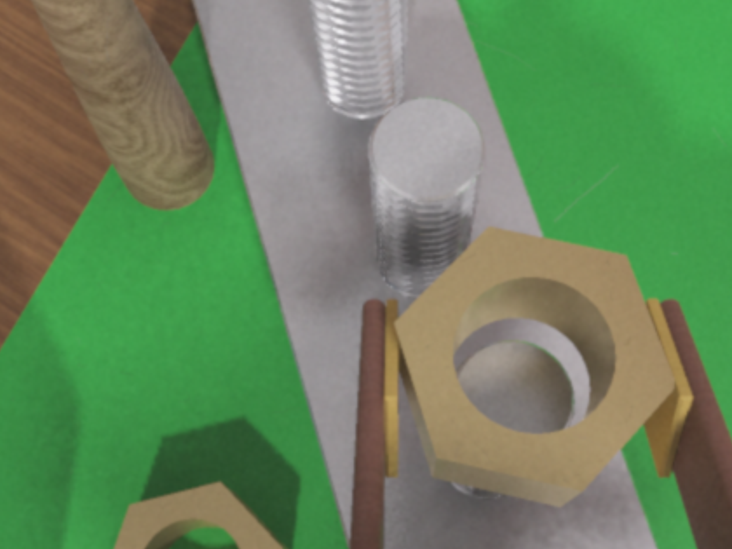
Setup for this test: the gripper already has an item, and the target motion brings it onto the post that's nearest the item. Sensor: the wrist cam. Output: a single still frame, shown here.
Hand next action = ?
It's lined up and straight, so guide it straight on.
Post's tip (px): [513, 398]
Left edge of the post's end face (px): [455, 398]
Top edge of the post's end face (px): [511, 341]
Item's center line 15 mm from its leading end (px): [532, 358]
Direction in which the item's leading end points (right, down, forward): [0.00, 0.25, 0.97]

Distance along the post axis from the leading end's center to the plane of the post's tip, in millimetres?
Unclear when looking along the axis: probably 0 to 14 mm. A look from the side would help.
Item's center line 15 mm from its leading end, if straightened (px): [532, 358]
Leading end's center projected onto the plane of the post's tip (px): [511, 398]
